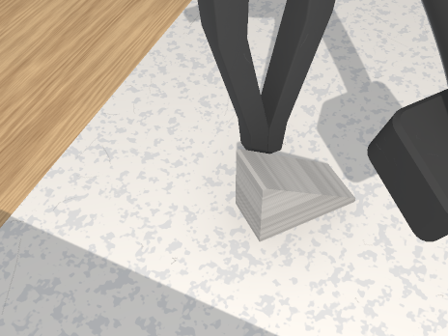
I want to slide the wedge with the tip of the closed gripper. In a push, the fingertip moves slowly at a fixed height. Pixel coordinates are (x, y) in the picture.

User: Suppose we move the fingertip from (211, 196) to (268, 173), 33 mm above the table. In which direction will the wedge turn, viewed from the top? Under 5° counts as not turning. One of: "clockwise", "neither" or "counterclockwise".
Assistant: neither
